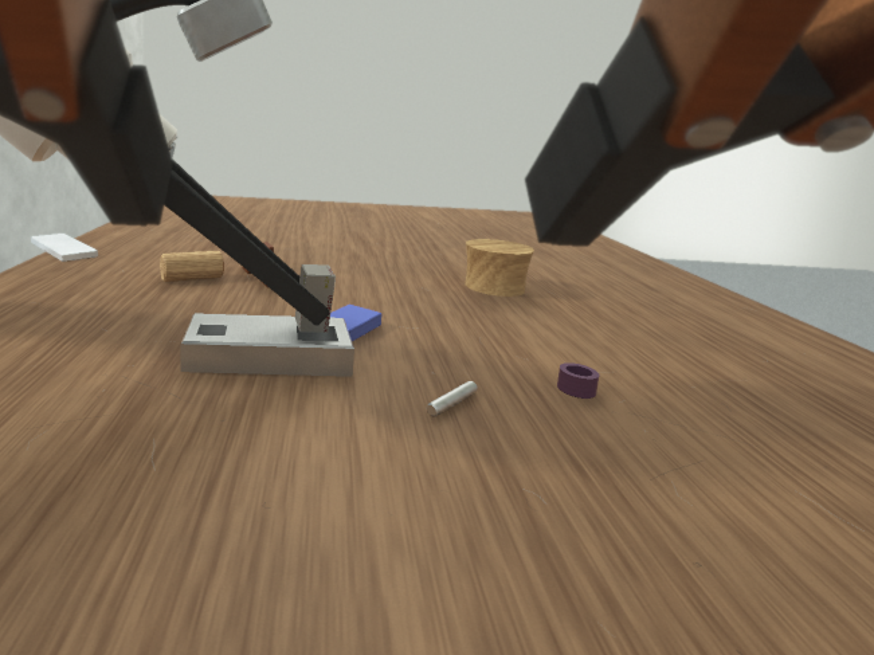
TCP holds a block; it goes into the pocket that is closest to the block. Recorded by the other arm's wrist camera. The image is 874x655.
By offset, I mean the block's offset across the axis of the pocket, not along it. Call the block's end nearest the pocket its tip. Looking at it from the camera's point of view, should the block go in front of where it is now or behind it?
front

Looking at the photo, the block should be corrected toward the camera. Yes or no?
Yes

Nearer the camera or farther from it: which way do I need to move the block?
Nearer the camera.

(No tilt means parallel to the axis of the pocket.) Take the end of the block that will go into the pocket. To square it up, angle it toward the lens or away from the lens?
Toward the lens

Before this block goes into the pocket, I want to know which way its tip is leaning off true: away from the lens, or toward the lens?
Away from the lens

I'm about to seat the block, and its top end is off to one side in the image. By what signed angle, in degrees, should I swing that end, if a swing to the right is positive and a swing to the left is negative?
-4°

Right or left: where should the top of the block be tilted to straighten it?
left

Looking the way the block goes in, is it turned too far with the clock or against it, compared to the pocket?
Against it

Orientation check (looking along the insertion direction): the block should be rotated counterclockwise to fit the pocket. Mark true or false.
False

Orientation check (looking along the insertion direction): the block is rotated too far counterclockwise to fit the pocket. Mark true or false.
True

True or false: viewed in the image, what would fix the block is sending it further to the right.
True

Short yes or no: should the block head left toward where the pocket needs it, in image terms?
No

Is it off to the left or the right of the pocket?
left
